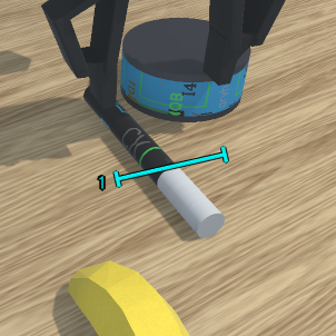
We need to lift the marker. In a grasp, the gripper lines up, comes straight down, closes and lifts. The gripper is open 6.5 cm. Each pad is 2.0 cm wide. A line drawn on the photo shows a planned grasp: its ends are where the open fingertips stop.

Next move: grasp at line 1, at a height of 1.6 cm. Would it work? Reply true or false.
false
